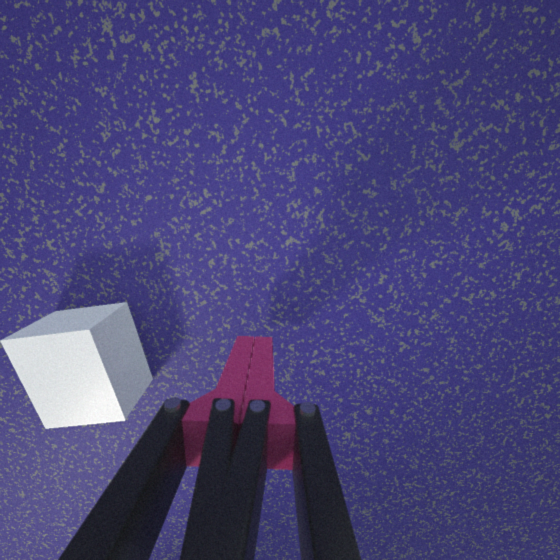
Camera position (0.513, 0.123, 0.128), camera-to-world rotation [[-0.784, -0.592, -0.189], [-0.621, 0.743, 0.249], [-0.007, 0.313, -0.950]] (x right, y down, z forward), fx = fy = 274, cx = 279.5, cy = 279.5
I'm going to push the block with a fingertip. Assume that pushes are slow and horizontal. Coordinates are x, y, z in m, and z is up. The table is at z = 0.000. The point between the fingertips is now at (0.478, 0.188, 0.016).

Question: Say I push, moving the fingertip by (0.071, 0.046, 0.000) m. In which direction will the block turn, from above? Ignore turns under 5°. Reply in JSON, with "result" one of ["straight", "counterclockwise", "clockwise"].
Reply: {"result": "counterclockwise"}

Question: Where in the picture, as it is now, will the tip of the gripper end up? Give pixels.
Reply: (72, 337)

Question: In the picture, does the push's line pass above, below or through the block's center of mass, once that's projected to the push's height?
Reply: Above it
